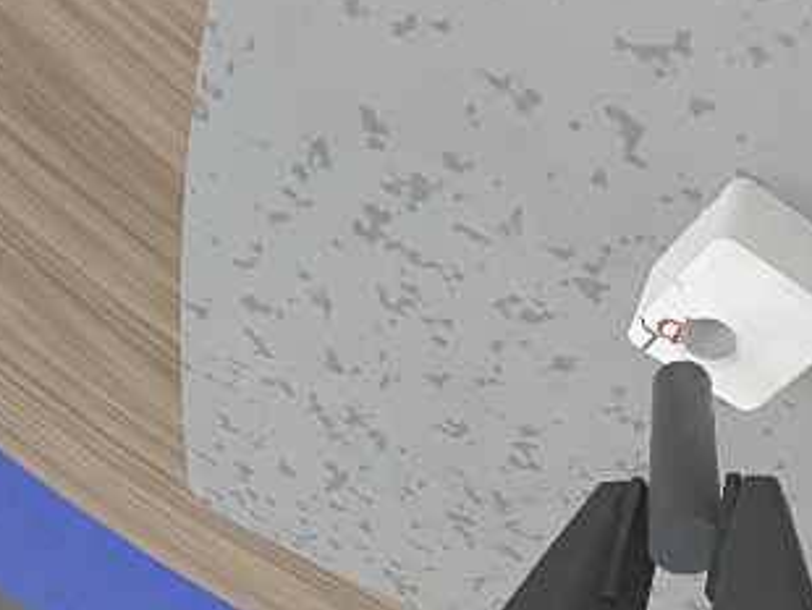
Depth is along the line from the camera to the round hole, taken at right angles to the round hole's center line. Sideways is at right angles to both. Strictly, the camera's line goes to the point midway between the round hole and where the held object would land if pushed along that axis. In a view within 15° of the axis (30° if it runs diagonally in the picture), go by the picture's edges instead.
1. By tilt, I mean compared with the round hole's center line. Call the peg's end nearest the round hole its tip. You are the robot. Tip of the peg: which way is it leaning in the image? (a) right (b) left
b
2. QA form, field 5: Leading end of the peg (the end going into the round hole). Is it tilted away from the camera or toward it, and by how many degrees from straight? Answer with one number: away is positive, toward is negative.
19°
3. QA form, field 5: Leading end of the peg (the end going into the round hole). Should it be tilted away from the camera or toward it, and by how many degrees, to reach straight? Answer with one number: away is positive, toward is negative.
-19°
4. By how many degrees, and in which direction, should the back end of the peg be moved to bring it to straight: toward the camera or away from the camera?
19°, away from the camera
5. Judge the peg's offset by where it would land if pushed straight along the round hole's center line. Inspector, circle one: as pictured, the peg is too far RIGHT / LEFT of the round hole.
Left
